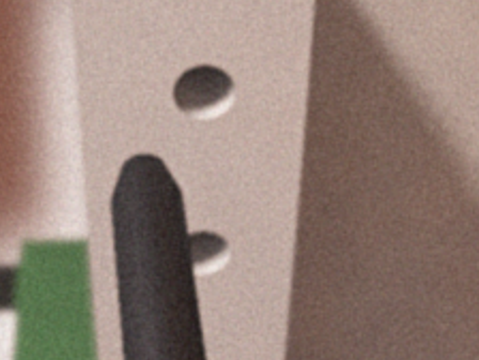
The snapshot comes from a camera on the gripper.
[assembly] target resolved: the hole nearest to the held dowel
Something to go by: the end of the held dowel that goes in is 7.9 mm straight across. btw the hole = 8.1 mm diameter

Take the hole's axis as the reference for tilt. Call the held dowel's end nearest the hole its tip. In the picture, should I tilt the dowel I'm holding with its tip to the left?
No
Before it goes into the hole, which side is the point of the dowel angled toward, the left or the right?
It's angled toward the left.
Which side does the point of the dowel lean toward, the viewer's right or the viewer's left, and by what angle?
The viewer's left, 3°
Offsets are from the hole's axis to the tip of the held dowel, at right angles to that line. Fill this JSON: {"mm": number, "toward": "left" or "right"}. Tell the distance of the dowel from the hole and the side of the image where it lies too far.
{"mm": 7.9, "toward": "left"}
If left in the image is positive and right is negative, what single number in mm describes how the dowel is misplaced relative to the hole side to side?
+7.9 mm
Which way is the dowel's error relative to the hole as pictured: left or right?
Left
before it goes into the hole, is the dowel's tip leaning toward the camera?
yes
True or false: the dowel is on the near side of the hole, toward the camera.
True
